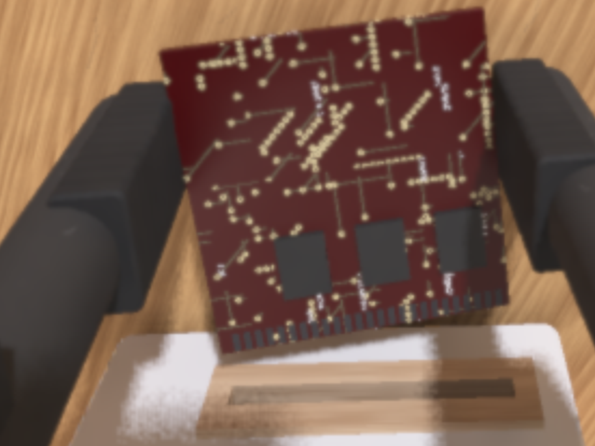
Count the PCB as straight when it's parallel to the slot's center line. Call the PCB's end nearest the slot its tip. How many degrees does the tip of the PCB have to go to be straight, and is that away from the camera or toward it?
6°, away from the camera

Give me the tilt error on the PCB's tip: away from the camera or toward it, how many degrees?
Toward the camera, 6°

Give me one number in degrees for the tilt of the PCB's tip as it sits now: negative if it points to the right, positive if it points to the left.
-5°

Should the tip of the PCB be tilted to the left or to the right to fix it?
The tip should be tilted to the left.

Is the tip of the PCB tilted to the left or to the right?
The tip is tilted to the right.

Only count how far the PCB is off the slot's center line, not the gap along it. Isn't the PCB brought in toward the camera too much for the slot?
Yes

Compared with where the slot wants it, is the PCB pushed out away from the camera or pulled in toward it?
Pulled in

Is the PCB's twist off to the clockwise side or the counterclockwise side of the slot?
counterclockwise
